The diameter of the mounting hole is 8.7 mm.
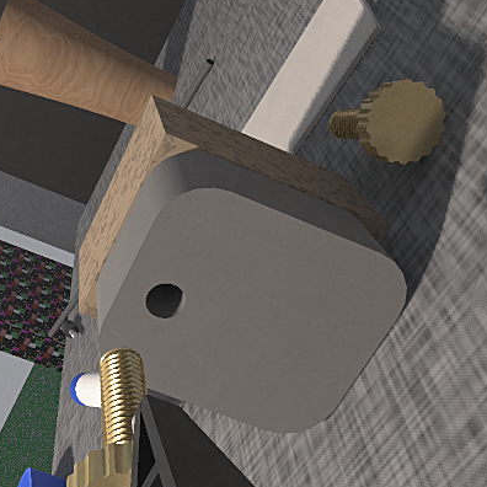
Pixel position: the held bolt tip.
(121, 363)
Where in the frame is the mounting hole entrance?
(165, 301)
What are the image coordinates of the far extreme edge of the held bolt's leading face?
(124, 378)
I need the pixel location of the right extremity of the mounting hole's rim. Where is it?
(185, 298)
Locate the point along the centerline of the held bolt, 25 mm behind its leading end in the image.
(130, 472)
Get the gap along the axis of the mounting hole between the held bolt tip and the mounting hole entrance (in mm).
32.2 mm
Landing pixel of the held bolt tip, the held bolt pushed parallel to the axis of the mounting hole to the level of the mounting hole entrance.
(114, 281)
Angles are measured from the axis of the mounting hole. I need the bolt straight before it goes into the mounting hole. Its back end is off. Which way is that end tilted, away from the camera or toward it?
Away from the camera.
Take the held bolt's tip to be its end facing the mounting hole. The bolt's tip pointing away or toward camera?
toward
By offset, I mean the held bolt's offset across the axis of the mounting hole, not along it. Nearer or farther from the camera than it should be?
nearer
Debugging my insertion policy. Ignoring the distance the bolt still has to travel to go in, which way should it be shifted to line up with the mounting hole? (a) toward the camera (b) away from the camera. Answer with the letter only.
b
